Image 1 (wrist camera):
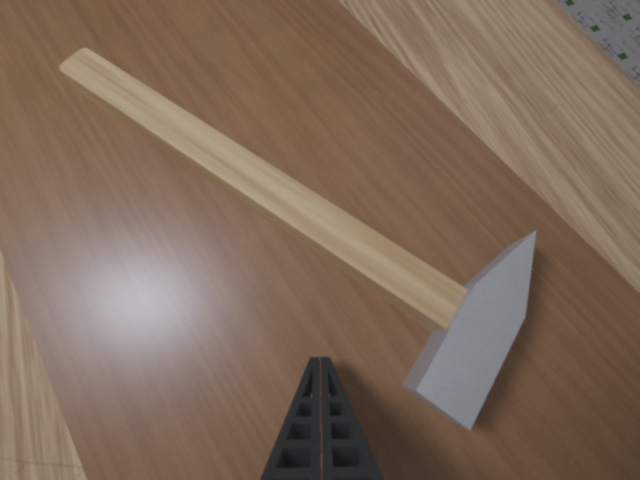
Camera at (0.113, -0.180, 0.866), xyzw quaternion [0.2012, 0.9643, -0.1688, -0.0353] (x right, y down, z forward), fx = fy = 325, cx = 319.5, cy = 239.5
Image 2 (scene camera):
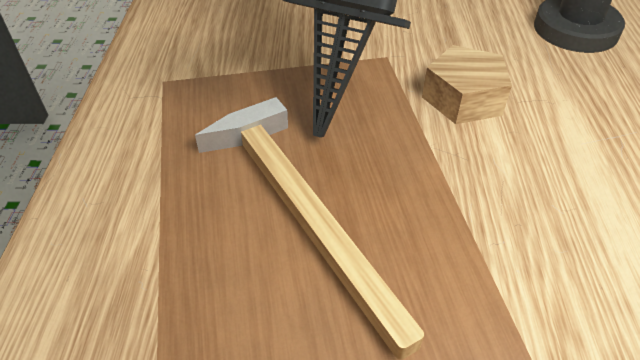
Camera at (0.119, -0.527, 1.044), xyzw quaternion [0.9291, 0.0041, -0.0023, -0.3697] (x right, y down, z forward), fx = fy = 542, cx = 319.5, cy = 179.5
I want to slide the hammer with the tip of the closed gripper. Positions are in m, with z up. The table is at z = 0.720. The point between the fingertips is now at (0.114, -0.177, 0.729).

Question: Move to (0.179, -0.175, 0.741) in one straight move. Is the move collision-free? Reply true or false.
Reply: true
